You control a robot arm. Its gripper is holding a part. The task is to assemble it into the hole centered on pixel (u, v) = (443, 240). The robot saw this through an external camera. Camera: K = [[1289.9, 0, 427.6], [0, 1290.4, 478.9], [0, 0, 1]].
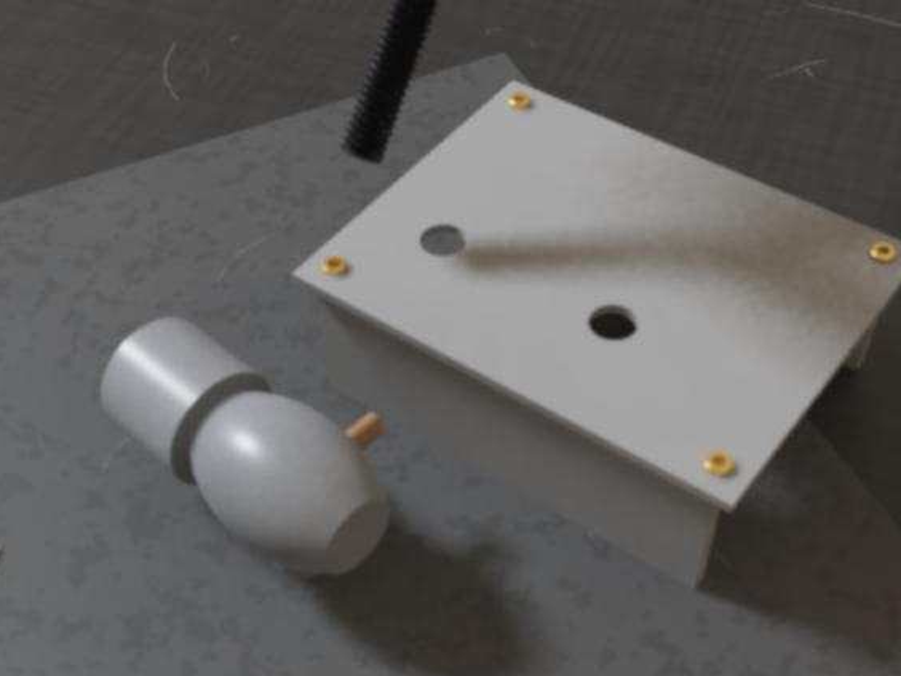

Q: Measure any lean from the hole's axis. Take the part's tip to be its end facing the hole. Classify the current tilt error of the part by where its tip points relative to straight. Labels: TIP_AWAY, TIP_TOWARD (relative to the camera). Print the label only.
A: TIP_TOWARD
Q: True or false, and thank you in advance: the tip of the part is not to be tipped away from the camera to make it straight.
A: False
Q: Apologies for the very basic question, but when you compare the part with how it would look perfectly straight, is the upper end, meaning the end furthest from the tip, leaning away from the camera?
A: Yes
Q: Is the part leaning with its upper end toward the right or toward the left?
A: Its upper end is leaning toward the right.
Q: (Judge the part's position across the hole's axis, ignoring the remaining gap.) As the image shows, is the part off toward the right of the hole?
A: No
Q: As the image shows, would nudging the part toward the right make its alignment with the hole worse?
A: No
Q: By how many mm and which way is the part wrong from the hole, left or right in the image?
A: 13.5 mm left
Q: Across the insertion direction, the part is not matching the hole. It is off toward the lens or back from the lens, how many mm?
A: Back from the lens, 3.7 mm.
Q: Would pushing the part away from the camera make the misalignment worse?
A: Yes
